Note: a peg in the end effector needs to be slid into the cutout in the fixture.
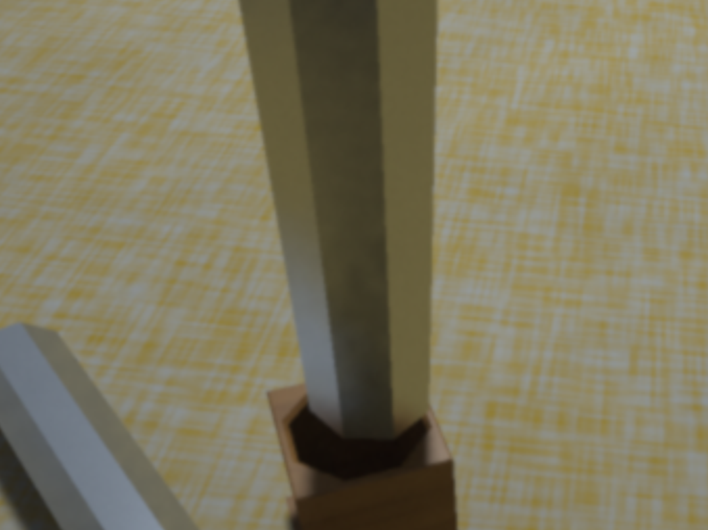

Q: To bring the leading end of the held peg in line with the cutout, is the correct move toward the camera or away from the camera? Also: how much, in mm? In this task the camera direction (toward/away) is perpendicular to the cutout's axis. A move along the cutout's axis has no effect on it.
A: toward, 1 mm
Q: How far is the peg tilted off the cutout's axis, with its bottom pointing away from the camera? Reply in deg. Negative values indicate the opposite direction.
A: +10
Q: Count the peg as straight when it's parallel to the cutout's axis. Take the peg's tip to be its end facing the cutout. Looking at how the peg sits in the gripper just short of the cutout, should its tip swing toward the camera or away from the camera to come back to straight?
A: Its tip should swing 10° toward the camera.
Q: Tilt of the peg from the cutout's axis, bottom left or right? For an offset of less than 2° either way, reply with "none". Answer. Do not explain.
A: left
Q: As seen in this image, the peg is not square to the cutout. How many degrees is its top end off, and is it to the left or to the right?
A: 2 degrees, to the right
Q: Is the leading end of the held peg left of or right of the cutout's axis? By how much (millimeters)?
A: right, 3 mm
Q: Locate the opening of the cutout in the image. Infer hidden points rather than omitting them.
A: (357, 424)
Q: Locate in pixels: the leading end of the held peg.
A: (371, 393)
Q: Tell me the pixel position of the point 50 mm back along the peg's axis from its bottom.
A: (354, 161)
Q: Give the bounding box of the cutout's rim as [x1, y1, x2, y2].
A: [288, 377, 424, 475]
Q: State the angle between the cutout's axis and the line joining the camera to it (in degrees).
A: 44°
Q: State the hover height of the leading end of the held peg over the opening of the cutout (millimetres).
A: 6 mm
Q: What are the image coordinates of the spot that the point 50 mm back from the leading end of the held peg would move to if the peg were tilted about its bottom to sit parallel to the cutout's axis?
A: (329, 122)
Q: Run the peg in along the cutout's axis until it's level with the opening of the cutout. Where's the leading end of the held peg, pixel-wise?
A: (375, 418)
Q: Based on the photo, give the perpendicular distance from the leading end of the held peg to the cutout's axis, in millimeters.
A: 3 mm
